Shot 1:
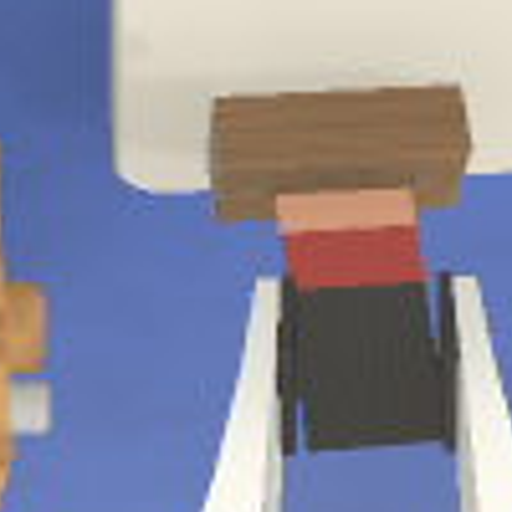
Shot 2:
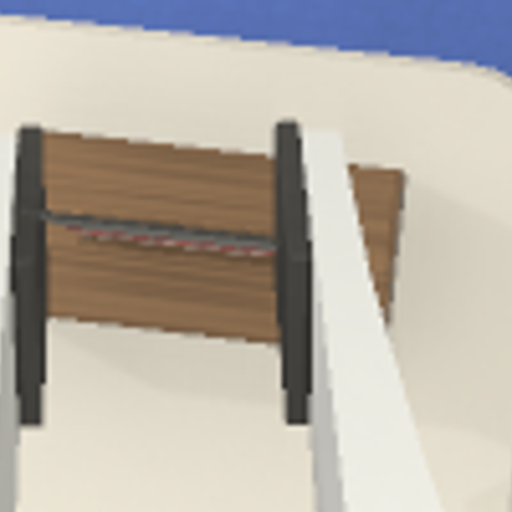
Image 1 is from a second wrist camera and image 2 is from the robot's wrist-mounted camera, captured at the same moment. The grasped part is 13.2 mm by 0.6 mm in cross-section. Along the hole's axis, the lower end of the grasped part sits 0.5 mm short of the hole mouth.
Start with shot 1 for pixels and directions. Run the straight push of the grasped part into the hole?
Yes. It's lined up and straight, so guide it straight in.
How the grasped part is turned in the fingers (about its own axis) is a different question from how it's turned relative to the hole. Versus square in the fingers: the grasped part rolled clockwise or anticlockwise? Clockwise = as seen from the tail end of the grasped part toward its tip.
clockwise
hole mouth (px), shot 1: (341, 189)
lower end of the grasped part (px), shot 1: (342, 193)
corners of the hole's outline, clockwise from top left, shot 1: (269, 189), (414, 181), (412, 188), (268, 197)
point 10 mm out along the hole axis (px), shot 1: (355, 282)
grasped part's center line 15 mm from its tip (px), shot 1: (363, 335)
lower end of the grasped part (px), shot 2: (195, 243)
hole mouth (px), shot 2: (196, 241)
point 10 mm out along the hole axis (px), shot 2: (178, 235)
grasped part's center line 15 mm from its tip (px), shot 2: (167, 233)
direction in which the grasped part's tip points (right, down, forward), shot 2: [0.15, 0.09, 0.98]
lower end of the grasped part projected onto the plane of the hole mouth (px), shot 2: (195, 243)
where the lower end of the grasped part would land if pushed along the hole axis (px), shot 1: (342, 188)
